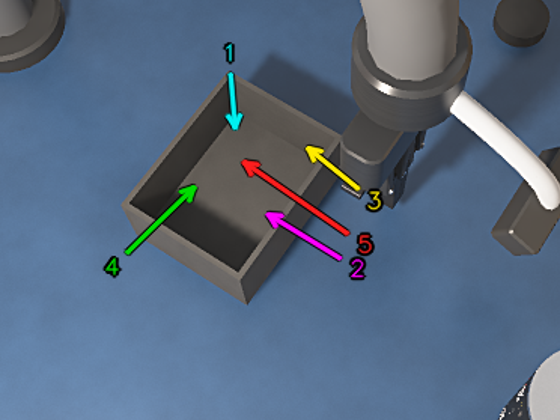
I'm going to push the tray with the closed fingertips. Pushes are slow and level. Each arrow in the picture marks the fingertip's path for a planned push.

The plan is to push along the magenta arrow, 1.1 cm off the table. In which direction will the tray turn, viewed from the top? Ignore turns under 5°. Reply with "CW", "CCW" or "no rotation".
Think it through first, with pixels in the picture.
The push goes from (339, 258) to (268, 214).
In the picture, it goes mostly left.
The center of mass is at (238, 190). Projected to the push's height, it's at (239, 196).
The push's line passes through the center of mass.
Pushing left, through the center of mass, slides it with almost no turn.
Answer: no rotation
